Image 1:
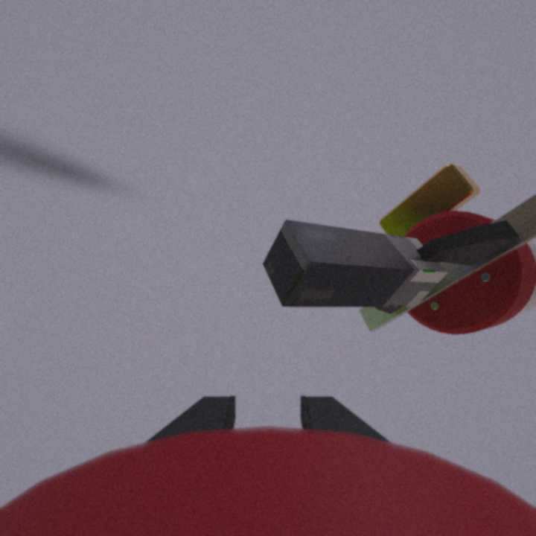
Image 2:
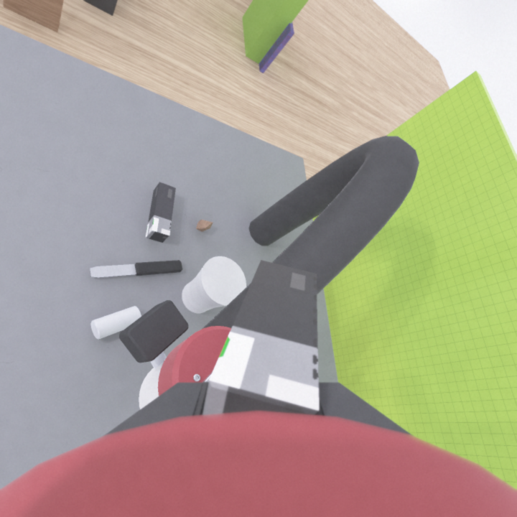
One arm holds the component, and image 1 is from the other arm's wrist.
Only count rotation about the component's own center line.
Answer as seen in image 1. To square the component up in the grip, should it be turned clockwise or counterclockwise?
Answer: Clockwise

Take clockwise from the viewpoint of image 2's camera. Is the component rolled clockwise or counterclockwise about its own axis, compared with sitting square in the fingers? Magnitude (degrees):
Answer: Clockwise, 12°

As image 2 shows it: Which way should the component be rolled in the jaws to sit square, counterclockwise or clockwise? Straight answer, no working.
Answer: Counterclockwise

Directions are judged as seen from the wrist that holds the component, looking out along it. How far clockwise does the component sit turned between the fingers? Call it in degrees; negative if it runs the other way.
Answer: 12
